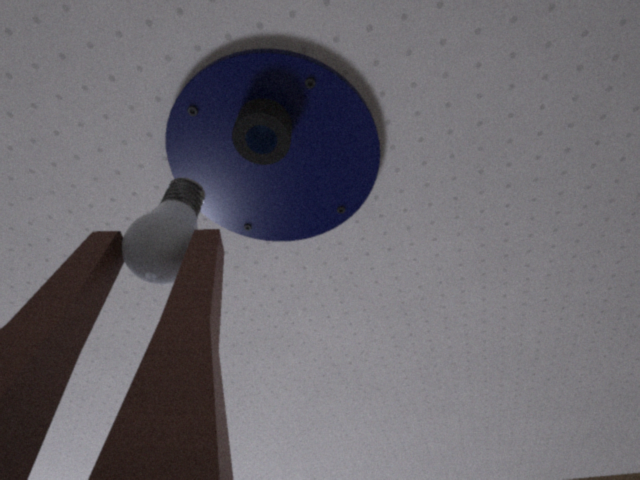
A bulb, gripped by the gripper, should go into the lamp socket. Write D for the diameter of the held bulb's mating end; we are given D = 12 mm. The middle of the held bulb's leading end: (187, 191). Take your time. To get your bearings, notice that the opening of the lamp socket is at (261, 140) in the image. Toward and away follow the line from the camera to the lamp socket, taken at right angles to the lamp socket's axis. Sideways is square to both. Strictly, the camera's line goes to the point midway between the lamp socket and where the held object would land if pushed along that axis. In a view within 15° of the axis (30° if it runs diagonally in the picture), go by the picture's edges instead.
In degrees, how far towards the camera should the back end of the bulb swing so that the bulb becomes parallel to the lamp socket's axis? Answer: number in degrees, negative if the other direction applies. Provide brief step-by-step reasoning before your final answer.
Leading end at (187, 191)
30 mm back along its center line: (157, 260)
If it were straight, that would be at (159, 256)
The difference has a component of 4.9 px away from the camera
At about 2.47 px/mm, that's 4.9 / 2.47 = 2.0 mm
Its back end leans asin(2.0 / 30) = 4° that way, so its leading end points towards the camera
=> 4

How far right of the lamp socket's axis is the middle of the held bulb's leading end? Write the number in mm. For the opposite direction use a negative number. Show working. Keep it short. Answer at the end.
Leading end at (187, 191), lamp socket at (261, 140)
Gap along the axis ≈ 39.1 mm
Pushed straight in, it lands at (211, 134)
Its miss has a component of 48.9 px left
Scale that way ≈ 2.58 px/mm
Offset = 48.9 / 2.58 = 19.0 mm
=> -19.0

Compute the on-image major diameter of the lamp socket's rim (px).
32 px

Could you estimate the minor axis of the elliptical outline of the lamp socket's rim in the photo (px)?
28 px

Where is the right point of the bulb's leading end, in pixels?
(205, 196)

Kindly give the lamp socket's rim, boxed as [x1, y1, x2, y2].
[245, 125, 277, 154]

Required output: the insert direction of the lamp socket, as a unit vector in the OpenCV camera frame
[-0.01, -0.67, 0.74]

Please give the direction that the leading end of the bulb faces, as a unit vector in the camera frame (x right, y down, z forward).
[0.03, -0.71, 0.70]
